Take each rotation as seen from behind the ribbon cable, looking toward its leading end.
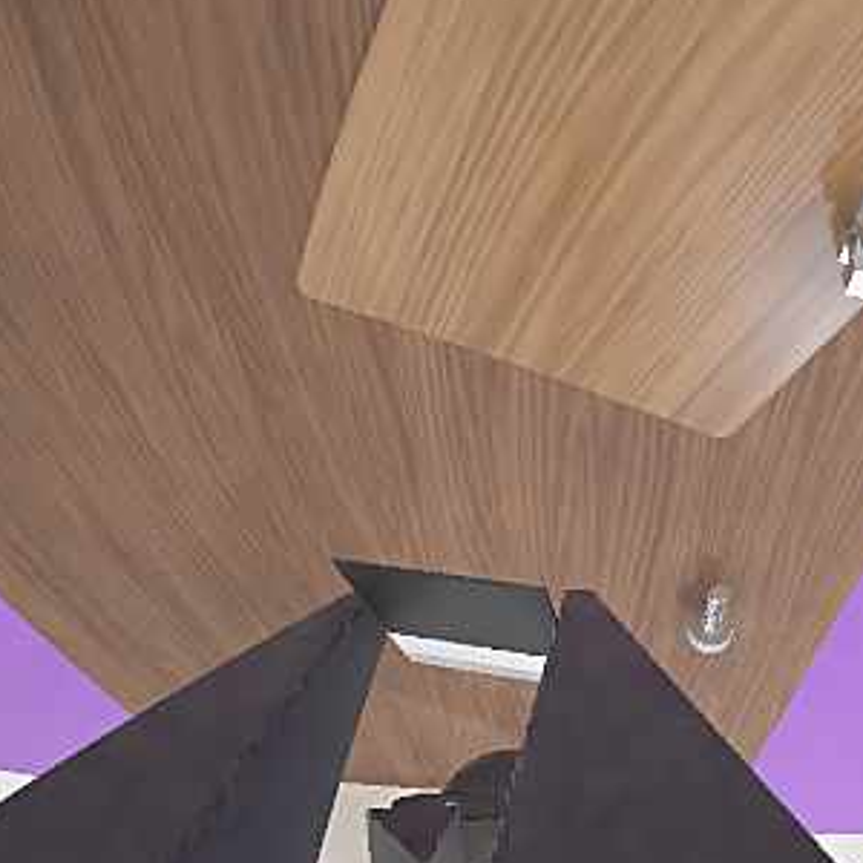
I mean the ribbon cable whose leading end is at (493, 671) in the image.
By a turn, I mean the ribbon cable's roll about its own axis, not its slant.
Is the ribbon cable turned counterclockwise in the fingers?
no
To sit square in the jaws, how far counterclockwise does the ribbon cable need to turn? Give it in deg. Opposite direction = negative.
9
